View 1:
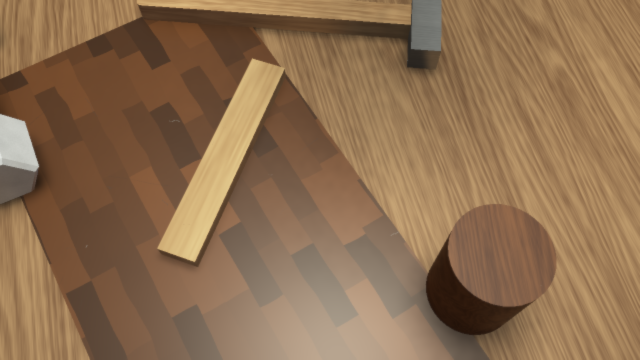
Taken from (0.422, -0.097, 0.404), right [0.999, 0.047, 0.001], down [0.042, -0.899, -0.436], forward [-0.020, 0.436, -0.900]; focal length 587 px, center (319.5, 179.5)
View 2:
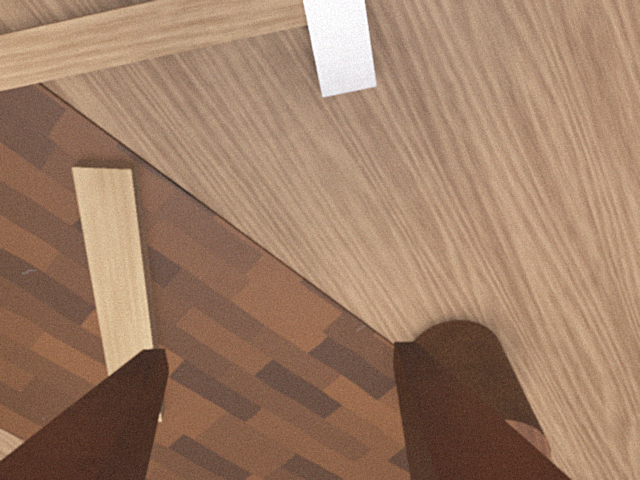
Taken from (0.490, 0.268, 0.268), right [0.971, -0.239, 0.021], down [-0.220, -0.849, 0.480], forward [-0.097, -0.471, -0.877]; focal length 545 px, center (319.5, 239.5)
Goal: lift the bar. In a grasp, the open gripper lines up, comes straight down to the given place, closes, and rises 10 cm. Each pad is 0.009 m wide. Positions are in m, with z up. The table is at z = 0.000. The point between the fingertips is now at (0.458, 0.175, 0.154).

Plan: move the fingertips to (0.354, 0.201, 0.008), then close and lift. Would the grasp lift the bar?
Yes.

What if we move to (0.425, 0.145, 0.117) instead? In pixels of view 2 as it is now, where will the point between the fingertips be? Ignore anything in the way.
(219, 369)

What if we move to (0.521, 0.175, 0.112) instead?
(469, 233)

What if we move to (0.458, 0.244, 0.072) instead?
(235, 44)

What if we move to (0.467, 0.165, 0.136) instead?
(320, 336)
